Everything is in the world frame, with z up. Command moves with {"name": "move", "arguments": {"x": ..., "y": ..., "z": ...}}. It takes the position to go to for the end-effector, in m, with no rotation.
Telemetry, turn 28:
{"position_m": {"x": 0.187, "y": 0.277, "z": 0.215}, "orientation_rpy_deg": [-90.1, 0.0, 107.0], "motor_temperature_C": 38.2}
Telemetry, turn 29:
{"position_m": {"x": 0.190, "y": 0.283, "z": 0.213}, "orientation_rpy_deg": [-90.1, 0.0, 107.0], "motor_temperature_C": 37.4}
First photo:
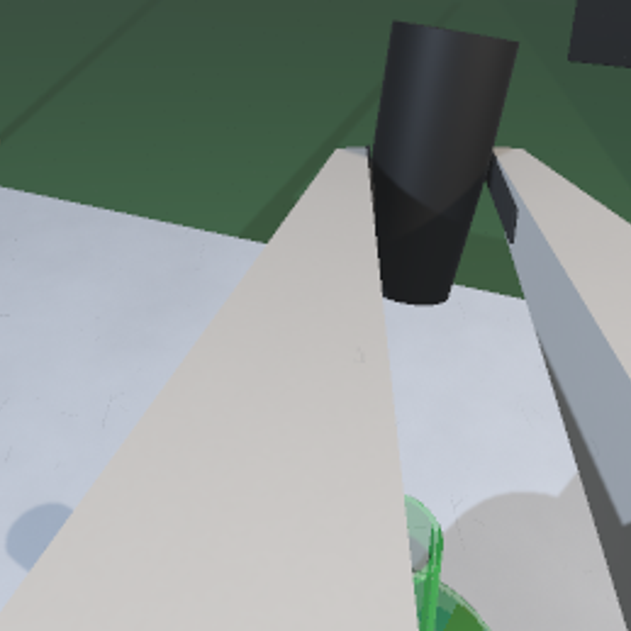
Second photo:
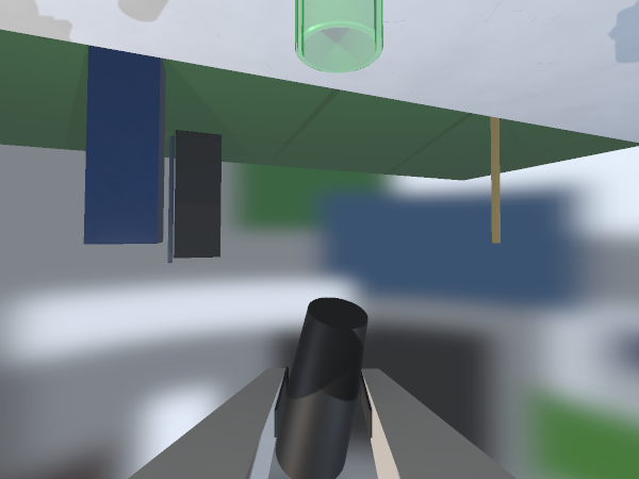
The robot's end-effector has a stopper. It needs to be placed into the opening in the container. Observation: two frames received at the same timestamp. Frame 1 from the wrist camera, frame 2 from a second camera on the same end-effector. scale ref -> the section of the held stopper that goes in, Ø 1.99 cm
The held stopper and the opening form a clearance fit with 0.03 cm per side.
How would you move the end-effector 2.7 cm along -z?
{"name": "move", "arguments": {"x": 0.190, "y": 0.283, "z": 0.186}}
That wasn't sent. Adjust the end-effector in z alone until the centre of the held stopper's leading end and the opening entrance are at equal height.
{"name": "move", "arguments": {"x": 0.190, "y": 0.283, "z": 0.142}}
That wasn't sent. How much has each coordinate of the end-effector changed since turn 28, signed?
{"x": 0.003, "y": 0.006, "z": -0.002}
